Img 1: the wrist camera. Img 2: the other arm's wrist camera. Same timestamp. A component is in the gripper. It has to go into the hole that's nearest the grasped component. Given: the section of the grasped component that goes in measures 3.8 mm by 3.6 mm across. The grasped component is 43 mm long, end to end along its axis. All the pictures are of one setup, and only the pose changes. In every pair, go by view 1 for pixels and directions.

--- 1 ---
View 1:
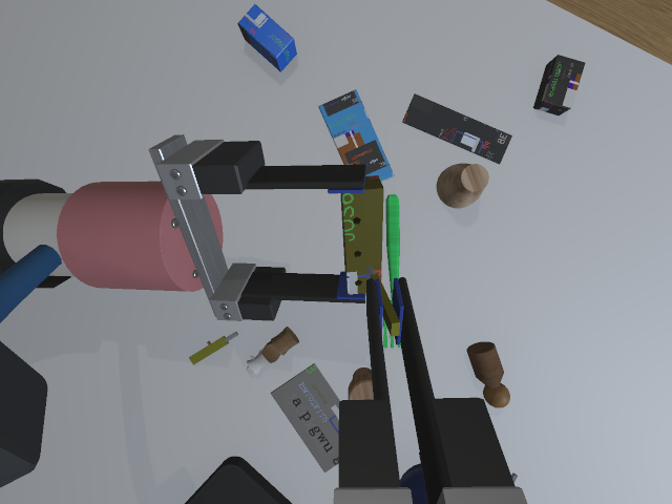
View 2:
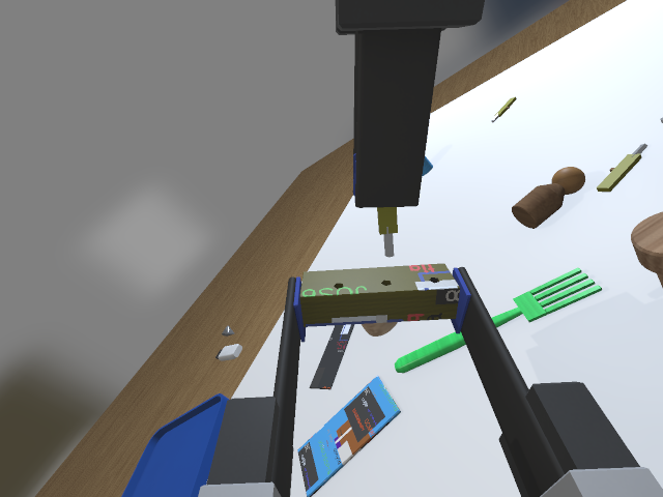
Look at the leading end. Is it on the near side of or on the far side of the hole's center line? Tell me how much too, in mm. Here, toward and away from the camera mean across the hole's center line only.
far side, 2.7 mm

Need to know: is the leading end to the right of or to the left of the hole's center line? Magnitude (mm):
right, 4.3 mm
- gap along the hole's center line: 10.5 mm

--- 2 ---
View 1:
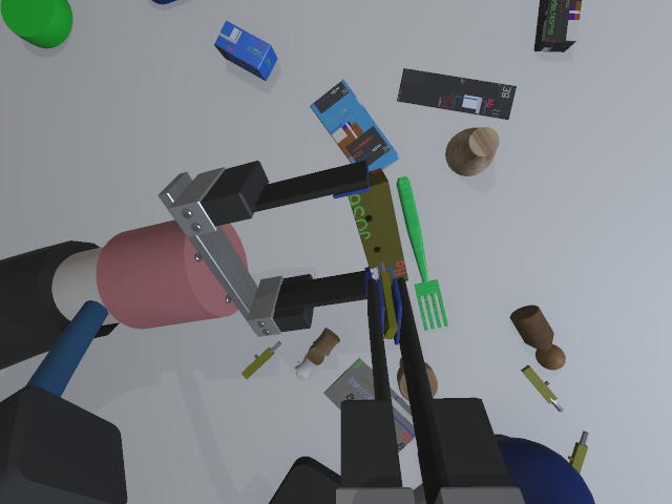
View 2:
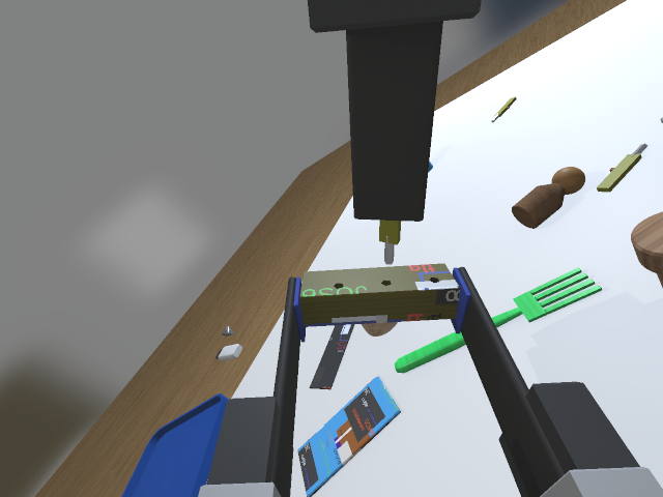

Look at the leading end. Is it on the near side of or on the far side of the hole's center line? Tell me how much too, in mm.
far side, 0.8 mm

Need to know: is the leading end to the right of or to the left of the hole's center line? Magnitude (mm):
left, 0.8 mm
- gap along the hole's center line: 10.5 mm

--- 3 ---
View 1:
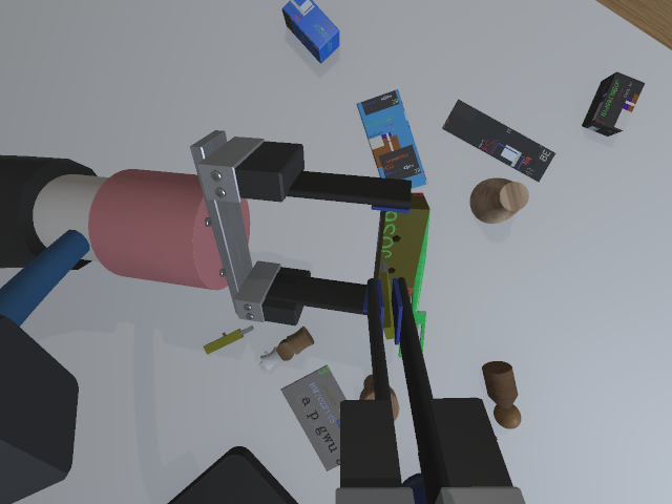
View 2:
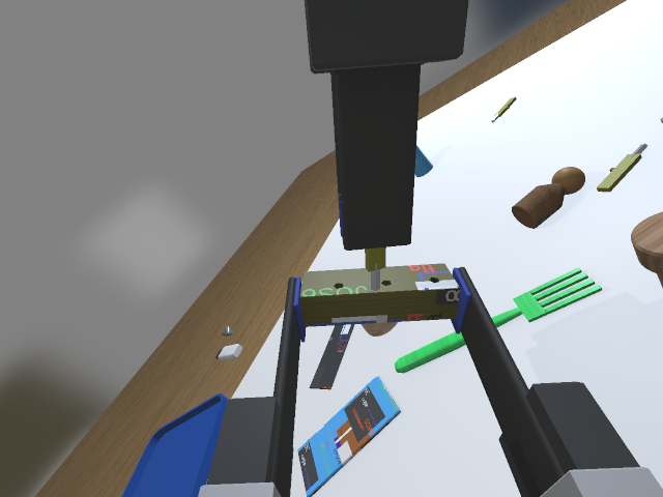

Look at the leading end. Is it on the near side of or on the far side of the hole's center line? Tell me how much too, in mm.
near side, 6.2 mm

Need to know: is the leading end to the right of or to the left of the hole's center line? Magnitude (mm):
left, 3.0 mm
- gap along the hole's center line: 0.7 mm

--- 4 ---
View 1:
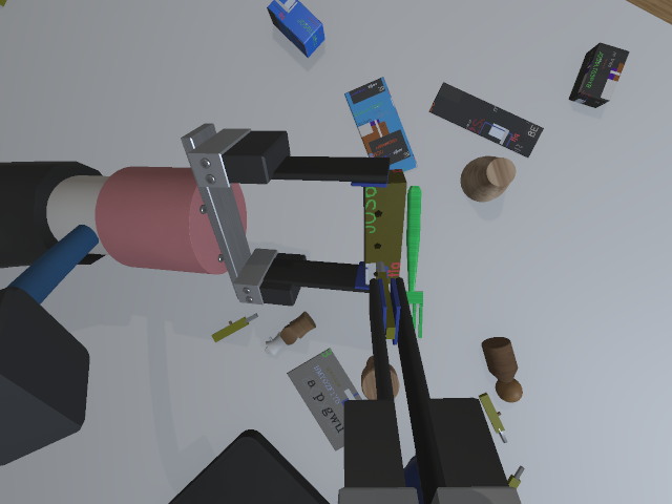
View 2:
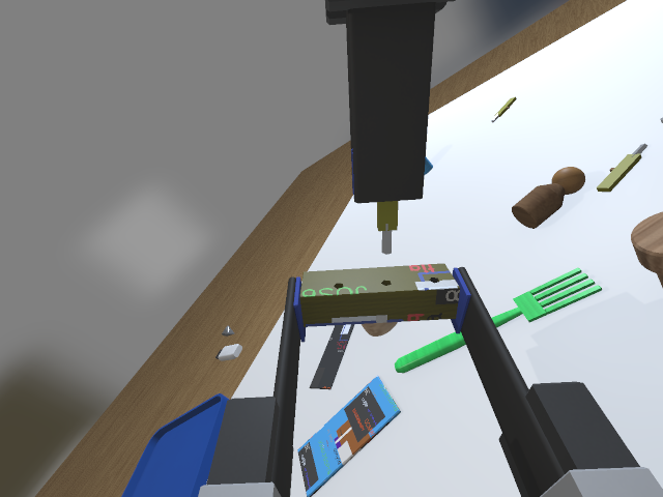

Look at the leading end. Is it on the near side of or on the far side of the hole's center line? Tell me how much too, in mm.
0.0 mm

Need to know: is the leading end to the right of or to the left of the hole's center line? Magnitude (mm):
0.0 mm
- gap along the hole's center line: 14.7 mm

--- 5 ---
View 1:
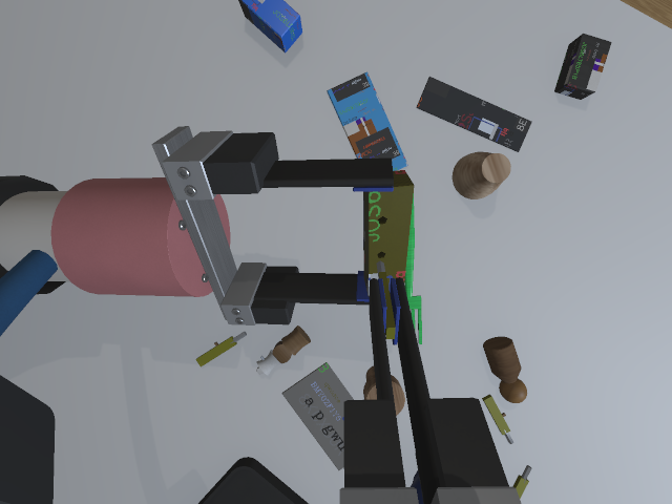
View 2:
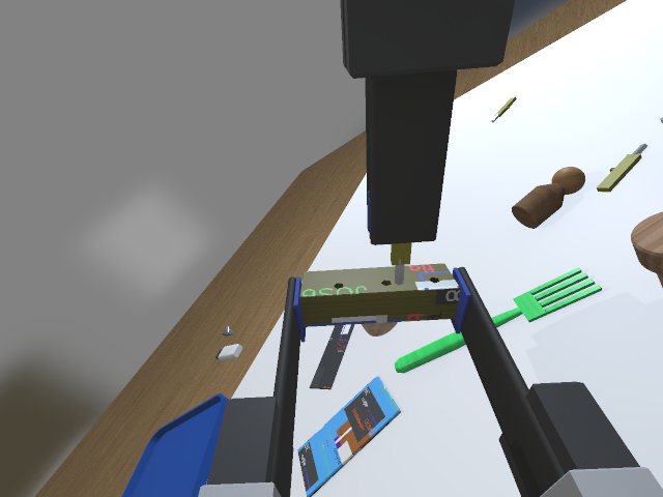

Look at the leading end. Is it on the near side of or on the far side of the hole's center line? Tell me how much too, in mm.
far side, 4.9 mm

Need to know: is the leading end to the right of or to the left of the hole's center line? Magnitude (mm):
left, 1.9 mm
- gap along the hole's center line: 0.3 mm
